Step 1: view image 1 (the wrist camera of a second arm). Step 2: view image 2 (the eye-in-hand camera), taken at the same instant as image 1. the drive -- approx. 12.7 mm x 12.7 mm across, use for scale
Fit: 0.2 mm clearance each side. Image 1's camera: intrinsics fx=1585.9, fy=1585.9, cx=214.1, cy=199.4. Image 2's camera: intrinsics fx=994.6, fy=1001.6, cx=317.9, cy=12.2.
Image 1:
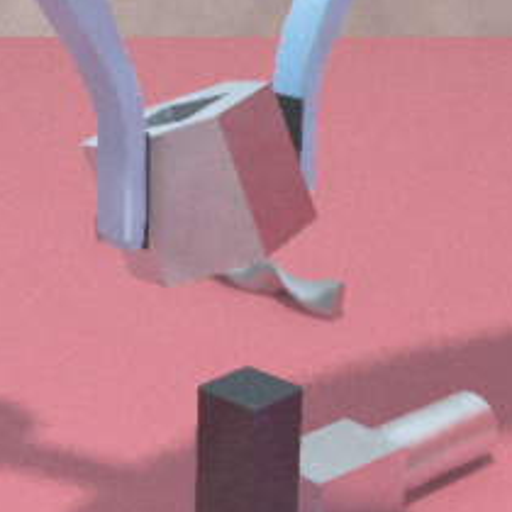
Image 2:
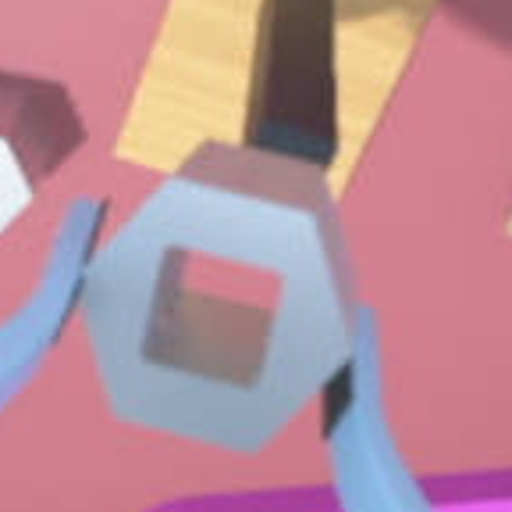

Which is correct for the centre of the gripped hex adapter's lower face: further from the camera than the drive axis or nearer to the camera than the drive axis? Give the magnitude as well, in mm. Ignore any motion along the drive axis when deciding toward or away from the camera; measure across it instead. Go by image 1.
3.7 mm nearer
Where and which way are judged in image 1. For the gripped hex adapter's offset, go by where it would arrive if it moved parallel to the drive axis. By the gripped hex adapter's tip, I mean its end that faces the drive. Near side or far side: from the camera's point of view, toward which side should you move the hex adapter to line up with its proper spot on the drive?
Far side
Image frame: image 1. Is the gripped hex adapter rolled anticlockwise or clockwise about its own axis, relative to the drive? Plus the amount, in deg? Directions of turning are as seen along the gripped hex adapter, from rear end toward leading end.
9.1° anticlockwise
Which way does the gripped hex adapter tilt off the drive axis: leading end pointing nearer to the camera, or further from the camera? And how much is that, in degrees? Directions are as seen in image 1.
3.6° nearer
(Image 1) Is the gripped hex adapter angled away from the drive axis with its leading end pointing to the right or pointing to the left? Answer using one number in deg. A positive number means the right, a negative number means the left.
20.8
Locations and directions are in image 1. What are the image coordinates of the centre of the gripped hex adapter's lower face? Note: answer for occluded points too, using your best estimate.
[224, 249]
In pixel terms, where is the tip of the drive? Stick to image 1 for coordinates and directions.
[250, 387]
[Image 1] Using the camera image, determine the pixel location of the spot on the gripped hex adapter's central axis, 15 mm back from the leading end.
[191, 160]
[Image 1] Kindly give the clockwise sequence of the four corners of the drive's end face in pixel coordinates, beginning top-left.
[195, 386], [247, 365], [305, 387], [253, 410]
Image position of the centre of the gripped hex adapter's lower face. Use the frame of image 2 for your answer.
[241, 251]
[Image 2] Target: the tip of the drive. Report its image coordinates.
[287, 165]
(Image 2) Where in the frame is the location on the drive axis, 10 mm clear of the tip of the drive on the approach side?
[285, 204]
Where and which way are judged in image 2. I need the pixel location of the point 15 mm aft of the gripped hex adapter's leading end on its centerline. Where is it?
[222, 291]
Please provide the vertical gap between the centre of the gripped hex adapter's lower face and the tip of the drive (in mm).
24.9
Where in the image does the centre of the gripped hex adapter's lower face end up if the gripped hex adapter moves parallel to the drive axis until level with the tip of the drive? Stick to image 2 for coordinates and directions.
[252, 146]
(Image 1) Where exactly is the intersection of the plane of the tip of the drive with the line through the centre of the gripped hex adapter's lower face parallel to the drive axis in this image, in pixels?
[220, 395]
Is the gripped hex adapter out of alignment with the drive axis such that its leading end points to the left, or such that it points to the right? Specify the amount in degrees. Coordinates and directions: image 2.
5.4° right
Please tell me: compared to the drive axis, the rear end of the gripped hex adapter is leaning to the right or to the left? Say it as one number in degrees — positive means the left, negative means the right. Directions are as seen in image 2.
5.4
